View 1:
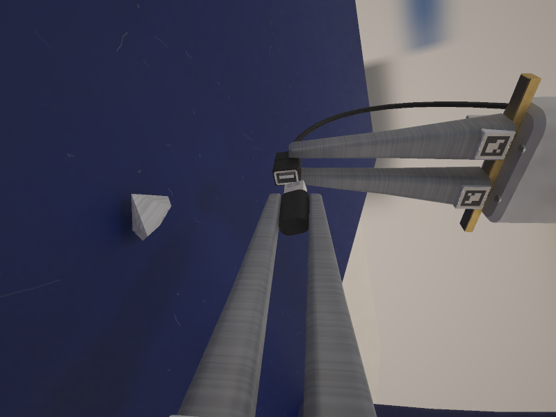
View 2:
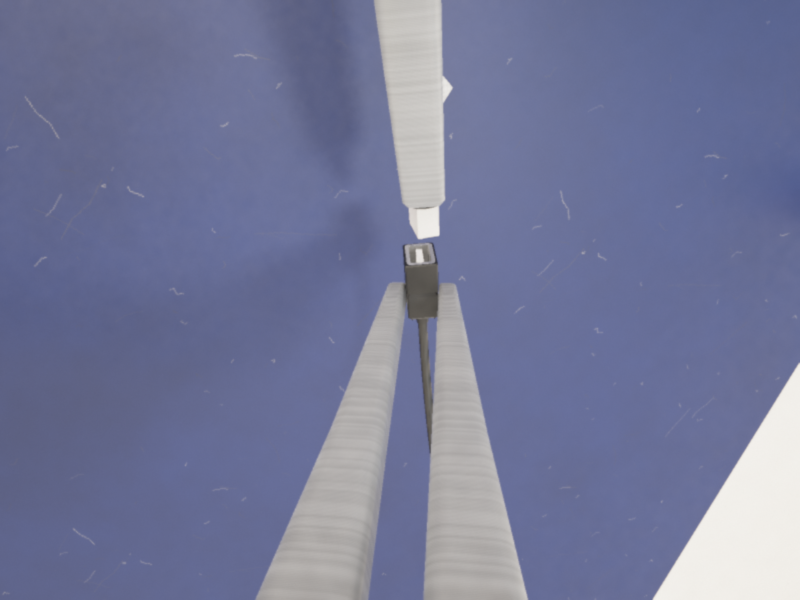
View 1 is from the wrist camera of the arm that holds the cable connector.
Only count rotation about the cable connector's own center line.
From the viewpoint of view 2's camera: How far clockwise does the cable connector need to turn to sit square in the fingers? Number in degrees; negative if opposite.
16
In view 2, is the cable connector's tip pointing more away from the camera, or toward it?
away
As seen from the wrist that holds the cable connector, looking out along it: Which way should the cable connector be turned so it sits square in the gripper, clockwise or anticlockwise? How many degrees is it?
clockwise, 16°
